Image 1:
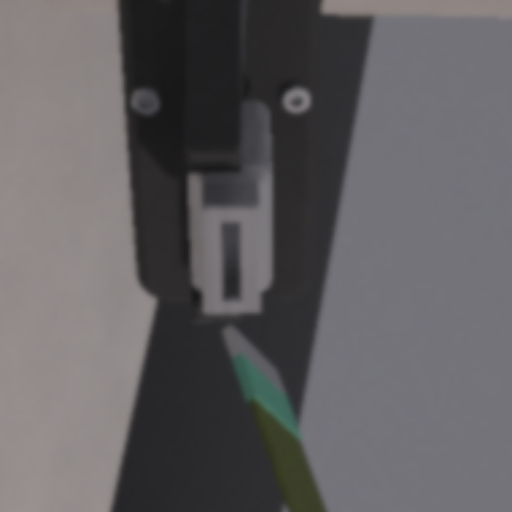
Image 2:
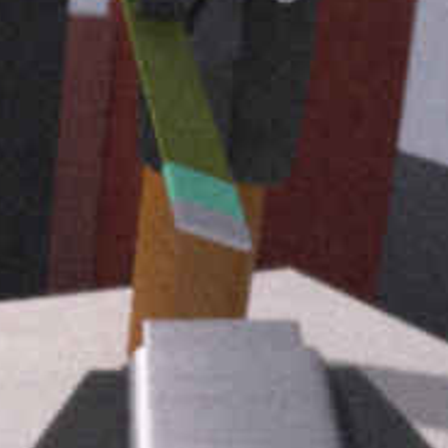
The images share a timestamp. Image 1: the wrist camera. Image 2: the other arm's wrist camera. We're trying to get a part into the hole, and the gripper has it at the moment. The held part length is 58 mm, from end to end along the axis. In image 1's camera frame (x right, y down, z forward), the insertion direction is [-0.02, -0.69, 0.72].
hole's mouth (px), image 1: (231,262)
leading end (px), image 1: (250,350)
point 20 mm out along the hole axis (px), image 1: (231,373)
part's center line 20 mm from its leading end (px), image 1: (303,497)
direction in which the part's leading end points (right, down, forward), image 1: [-0.27, -0.76, 0.59]
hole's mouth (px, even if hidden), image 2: (219,344)
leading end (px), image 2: (215,237)
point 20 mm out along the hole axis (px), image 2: (206,239)
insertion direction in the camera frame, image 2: [0.00, 0.50, -0.87]
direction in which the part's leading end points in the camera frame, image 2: [0.14, 0.69, -0.71]
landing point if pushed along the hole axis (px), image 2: (227,328)
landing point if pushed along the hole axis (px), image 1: (248,257)
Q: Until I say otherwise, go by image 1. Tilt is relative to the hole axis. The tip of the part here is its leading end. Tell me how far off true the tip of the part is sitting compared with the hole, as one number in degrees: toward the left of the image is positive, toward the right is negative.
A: 14°
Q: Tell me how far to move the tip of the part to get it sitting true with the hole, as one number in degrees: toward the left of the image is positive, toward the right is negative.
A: -14°
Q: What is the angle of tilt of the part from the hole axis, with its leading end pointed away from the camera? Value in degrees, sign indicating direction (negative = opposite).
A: -8
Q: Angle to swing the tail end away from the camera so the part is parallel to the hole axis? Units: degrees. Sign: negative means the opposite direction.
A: -8
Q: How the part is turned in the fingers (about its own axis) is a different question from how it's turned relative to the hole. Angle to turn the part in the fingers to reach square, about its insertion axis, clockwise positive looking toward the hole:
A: +30°
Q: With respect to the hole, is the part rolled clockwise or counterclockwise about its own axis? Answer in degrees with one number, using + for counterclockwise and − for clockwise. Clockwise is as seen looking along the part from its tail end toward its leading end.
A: 31
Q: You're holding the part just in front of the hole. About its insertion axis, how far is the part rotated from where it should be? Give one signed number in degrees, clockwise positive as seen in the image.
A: -31°
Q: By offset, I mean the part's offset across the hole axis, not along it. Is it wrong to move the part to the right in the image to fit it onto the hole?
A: Yes
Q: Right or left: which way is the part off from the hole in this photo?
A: It's off to the right.
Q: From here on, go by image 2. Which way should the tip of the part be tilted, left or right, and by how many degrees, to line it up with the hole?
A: Left, 6 degrees
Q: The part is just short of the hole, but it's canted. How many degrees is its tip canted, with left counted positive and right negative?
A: -6°
